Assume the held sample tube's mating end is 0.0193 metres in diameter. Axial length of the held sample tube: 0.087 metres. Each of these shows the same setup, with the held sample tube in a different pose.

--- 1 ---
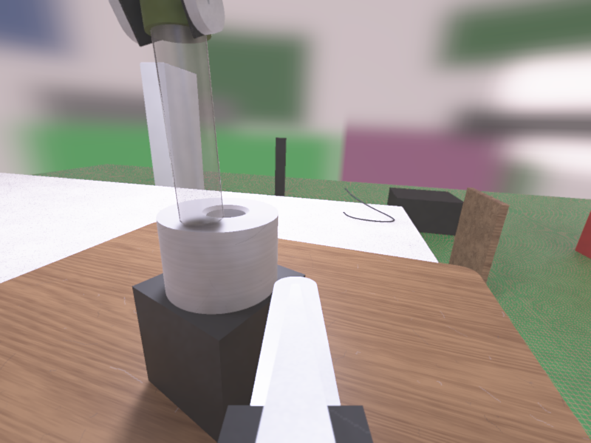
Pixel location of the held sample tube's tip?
[202, 219]
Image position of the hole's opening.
[226, 210]
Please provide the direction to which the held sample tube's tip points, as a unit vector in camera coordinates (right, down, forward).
[0.02, 0.95, 0.31]

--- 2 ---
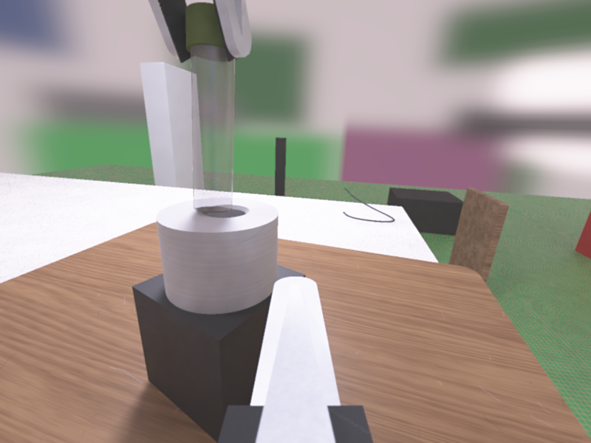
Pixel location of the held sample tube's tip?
[213, 209]
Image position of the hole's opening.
[226, 210]
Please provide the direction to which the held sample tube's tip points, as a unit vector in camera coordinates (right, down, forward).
[-0.07, 0.97, 0.23]

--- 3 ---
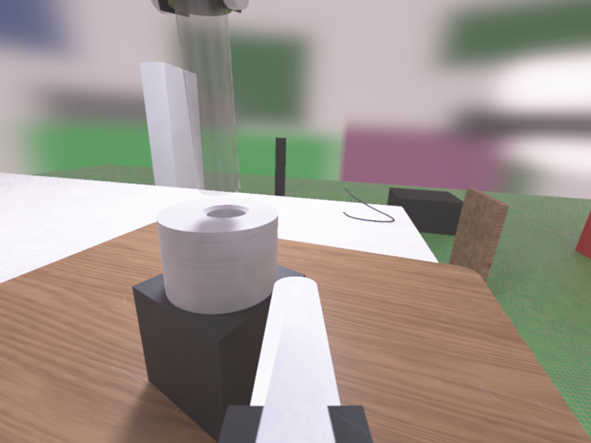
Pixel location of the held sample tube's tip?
[219, 190]
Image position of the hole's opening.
[226, 210]
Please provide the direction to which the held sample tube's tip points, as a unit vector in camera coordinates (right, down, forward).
[-0.01, 0.92, 0.39]

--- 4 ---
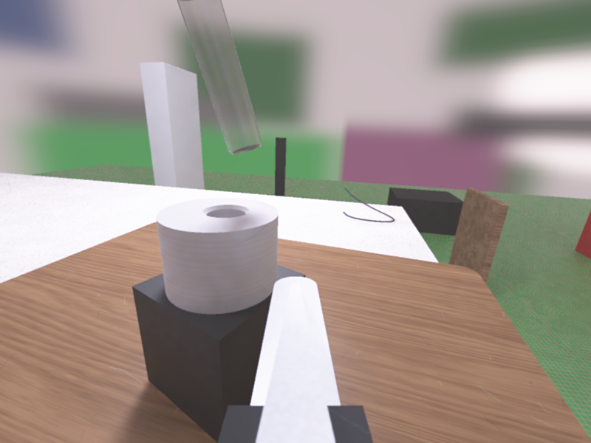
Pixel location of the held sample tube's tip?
[246, 148]
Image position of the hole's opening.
[226, 210]
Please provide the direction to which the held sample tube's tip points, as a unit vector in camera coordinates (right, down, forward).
[0.23, 0.87, 0.43]

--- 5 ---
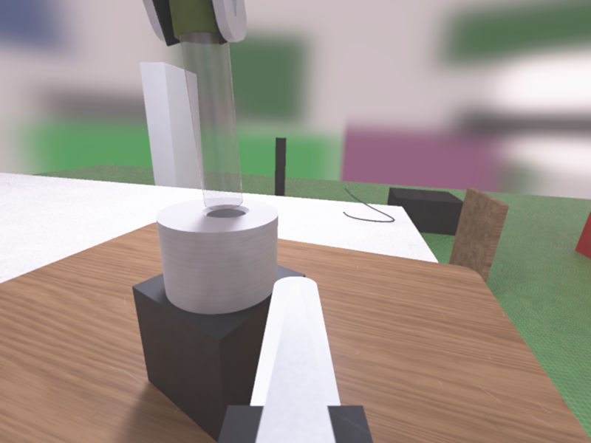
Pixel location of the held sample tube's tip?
[224, 204]
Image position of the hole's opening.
[226, 210]
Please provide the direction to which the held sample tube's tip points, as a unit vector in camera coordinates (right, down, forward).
[0.01, 0.93, 0.38]

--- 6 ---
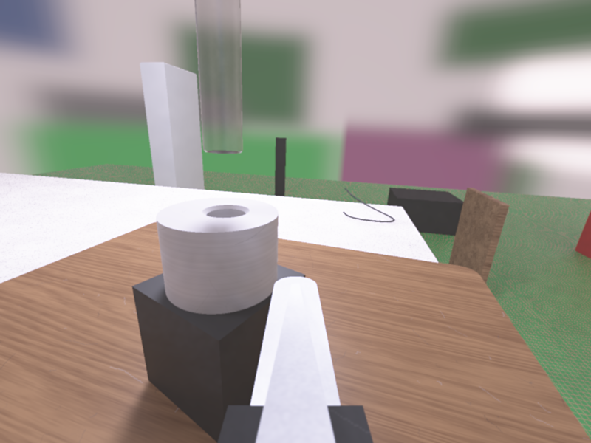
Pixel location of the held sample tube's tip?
[223, 151]
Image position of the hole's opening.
[226, 210]
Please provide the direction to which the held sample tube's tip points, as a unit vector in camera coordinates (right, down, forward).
[-0.05, 0.94, 0.33]

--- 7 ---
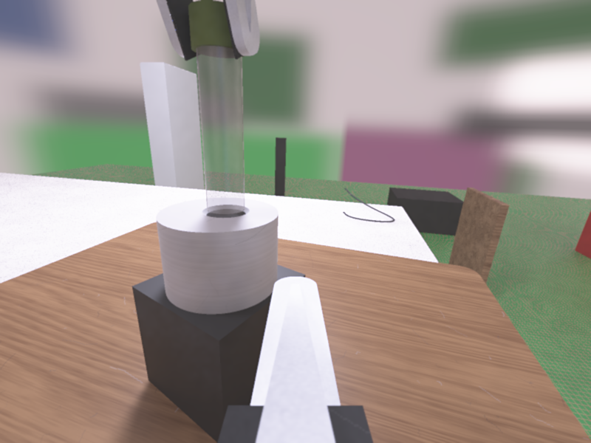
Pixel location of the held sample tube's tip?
[226, 210]
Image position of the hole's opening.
[226, 210]
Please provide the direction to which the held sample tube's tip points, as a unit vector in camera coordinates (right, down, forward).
[-0.04, 0.95, 0.32]

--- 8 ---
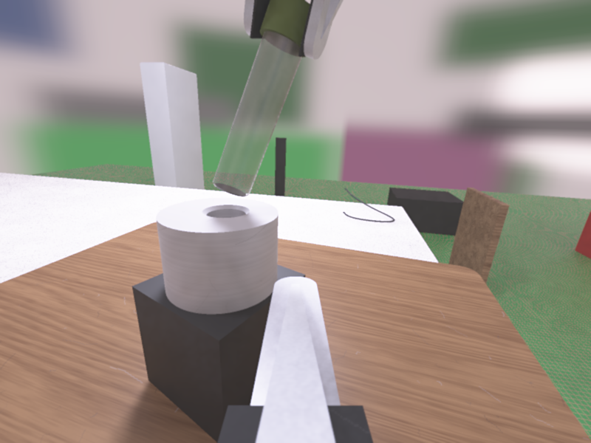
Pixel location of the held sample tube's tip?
[230, 189]
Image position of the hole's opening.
[226, 210]
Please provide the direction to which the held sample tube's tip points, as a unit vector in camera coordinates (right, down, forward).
[-0.39, 0.89, 0.25]
